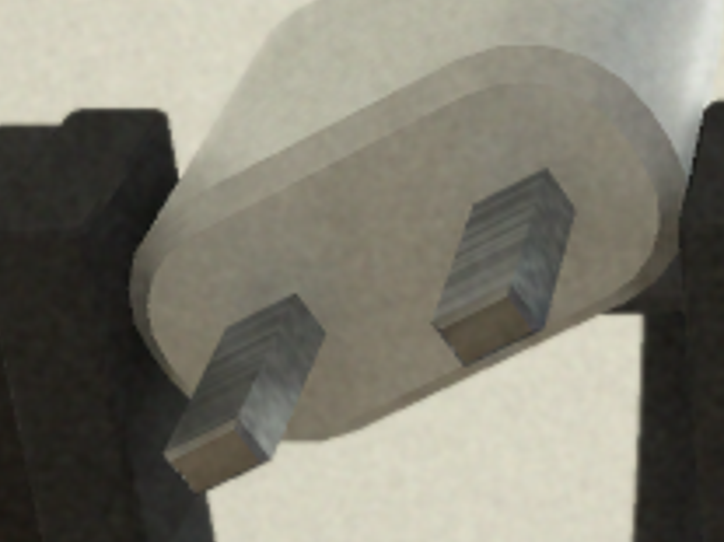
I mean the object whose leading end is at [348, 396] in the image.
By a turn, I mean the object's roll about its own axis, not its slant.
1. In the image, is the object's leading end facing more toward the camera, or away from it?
toward
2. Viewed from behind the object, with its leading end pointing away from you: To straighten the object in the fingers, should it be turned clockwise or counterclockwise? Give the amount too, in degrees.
counterclockwise, 27 degrees
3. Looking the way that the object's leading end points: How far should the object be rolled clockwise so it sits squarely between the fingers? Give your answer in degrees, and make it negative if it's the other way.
-27
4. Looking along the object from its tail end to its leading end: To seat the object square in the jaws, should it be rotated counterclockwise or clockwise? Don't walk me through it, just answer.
counterclockwise
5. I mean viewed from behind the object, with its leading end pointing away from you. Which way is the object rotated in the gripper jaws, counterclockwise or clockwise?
clockwise
